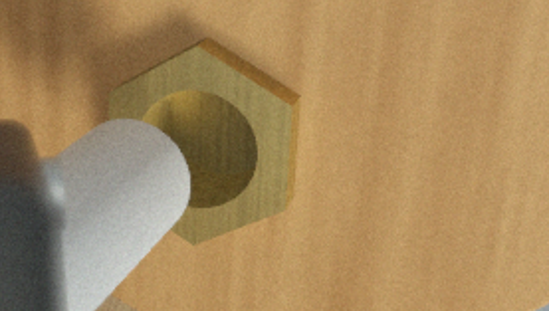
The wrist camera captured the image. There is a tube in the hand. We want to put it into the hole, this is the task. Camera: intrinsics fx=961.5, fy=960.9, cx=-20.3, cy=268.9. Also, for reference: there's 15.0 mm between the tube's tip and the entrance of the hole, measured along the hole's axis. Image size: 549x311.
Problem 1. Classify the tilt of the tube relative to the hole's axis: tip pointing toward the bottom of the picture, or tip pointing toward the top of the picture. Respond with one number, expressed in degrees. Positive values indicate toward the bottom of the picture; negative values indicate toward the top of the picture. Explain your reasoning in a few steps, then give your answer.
Tip at (129, 179)
20 mm back along its center line: (74, 228)
If it were straight, that would be at (77, 231)
The difference has a component of 2.5 px toward the top of the picture
At about 6.52 px/mm, that's 2.5 / 6.52 = 0.4 mm
Its rear end leans asin(0.4 / 20) = 1° that way, so its tip points toward the bottom of the picture
So: 1
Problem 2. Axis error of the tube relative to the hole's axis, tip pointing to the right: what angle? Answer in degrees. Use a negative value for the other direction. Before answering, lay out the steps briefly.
Tip at (129, 179)
20 mm back along its center line: (74, 228)
If it were straight, that would be at (77, 231)
The difference has a component of 3.3 px to the left
At about 6.92 px/mm, that's 3.3 / 6.92 = 0.5 mm
Its rear end leans asin(0.5 / 20) = 1° that way, so its tip points to the right
So: 1
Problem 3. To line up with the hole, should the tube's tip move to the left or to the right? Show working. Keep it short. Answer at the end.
Tip at (129, 179), hole at (195, 150)
Gap along the axis ≈ 15.0 mm
Pushed straight in, it lands at (162, 146)
Its miss has a component of 32.8 px to the left
Scale that way ≈ 6.01 px/mm
Offset = 32.8 / 6.01 = 5.5 mm
So: right
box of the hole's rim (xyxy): [136, 90, 257, 208]
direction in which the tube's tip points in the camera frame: [0.50, -0.41, 0.76]
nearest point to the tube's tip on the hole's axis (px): (164, 184)
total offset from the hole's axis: 5.5 mm
